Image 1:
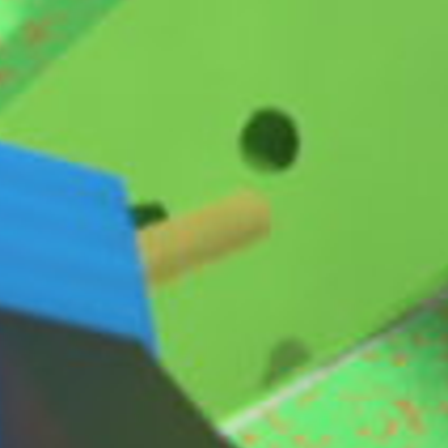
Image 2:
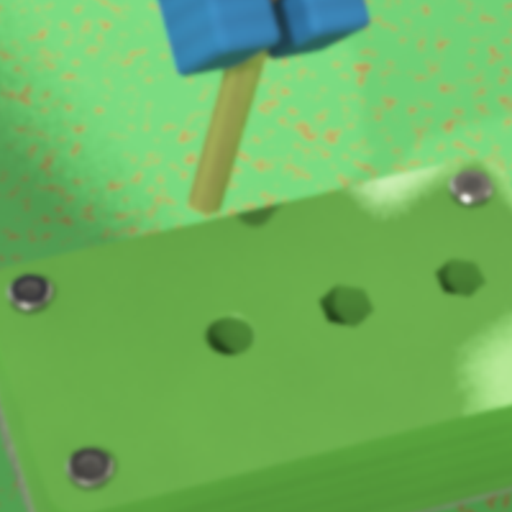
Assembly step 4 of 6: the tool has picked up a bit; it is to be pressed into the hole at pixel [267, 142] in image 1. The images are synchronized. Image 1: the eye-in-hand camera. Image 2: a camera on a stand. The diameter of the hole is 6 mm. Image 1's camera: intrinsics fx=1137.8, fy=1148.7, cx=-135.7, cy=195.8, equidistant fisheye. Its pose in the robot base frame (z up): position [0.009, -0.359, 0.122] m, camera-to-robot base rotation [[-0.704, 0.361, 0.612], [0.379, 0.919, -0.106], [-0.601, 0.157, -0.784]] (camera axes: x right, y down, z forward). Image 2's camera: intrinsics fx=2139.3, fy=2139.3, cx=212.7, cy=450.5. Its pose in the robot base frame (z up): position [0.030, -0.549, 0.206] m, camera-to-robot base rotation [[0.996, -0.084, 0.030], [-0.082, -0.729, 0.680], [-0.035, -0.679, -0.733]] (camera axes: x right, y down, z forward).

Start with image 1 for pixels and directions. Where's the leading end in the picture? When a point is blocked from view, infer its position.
[251, 215]
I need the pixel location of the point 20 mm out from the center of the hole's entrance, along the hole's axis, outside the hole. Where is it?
[165, 138]
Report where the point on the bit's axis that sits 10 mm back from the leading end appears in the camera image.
[175, 249]
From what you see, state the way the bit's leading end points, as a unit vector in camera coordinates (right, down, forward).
[0.77, -0.21, 0.60]
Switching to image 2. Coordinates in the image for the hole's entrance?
[230, 334]
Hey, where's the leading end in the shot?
[204, 204]
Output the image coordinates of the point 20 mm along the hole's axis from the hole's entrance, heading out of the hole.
[233, 229]
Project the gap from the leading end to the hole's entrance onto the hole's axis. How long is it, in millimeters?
16.0 mm
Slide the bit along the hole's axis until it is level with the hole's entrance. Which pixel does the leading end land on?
[202, 288]
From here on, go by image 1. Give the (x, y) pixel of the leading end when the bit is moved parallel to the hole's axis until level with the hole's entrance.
[321, 209]
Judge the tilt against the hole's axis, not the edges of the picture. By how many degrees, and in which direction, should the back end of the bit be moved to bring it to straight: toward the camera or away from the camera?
9°, toward the camera
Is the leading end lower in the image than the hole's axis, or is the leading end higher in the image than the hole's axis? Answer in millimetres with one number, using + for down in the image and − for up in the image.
5.9
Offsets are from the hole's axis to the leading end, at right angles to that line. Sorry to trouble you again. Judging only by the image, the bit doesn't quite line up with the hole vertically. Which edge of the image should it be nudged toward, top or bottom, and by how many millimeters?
Top, 5.9 mm
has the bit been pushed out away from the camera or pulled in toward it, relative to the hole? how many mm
pulled in toward the camera, 5.1 mm
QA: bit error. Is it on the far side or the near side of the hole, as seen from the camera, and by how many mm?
Near side, 5.1 mm
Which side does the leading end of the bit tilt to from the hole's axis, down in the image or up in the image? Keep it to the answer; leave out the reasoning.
up
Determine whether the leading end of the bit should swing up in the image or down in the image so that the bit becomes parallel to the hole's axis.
down
